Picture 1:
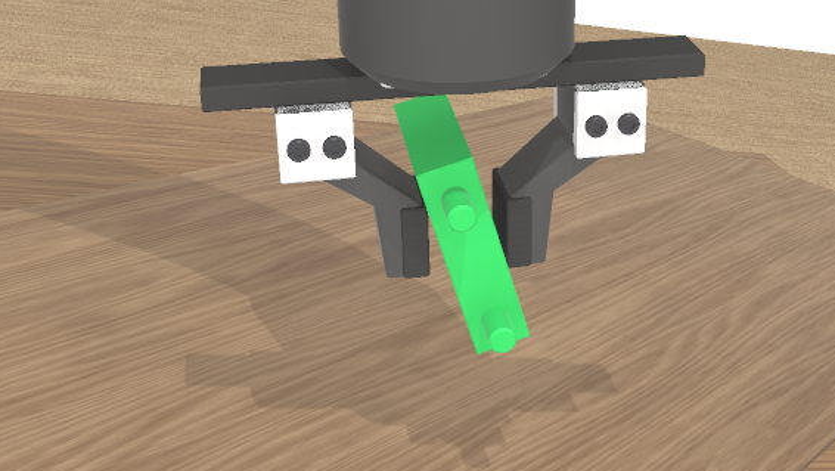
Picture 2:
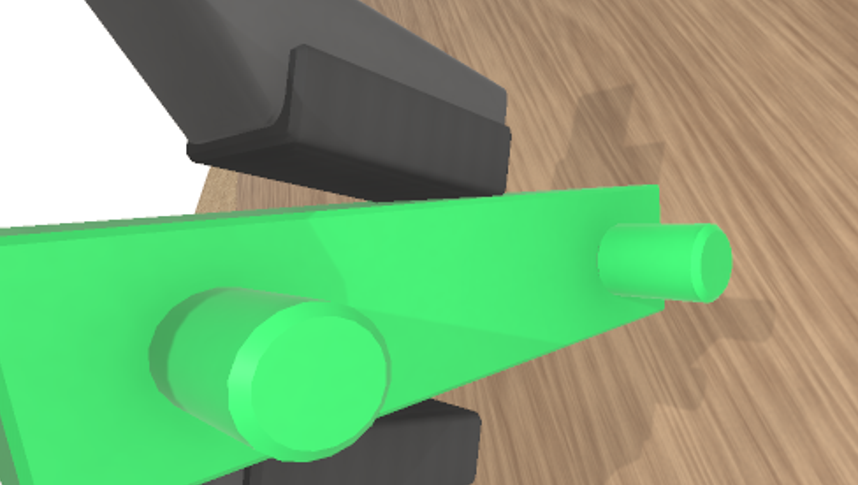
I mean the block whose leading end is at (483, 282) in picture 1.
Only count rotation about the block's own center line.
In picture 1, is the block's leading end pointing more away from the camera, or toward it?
toward
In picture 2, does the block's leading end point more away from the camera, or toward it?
toward
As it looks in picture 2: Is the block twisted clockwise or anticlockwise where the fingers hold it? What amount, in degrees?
anticlockwise, 15°
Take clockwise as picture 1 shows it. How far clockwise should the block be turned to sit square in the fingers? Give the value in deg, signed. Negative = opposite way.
15
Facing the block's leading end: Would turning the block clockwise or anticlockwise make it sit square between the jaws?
clockwise
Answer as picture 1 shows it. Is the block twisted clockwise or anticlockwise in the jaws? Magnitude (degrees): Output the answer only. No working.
anticlockwise, 15°
